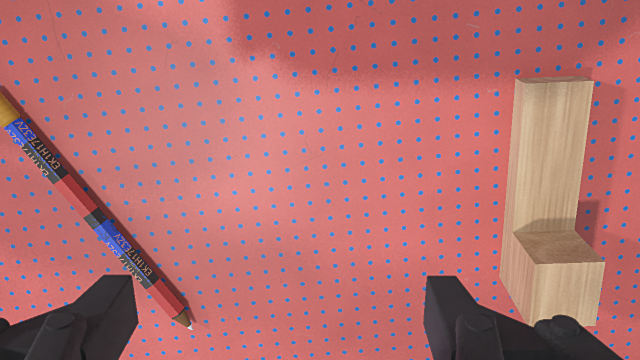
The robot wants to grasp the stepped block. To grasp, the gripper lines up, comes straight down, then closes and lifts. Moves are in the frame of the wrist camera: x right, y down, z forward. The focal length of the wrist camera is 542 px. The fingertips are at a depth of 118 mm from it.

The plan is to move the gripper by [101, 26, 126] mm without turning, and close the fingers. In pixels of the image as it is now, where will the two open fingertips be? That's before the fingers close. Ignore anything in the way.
[455, 296] and [595, 296]

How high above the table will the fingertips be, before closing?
15 mm

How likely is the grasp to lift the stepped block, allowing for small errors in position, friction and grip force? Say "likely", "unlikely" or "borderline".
likely

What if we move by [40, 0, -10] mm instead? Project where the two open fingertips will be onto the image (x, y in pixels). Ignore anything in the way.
[319, 311] and [637, 312]

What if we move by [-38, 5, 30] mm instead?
[31, 292] and [262, 293]

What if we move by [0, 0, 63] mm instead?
[199, 258] and [388, 258]

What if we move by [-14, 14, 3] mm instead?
[76, 358] and [357, 359]

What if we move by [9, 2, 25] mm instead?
[200, 286] and [439, 287]
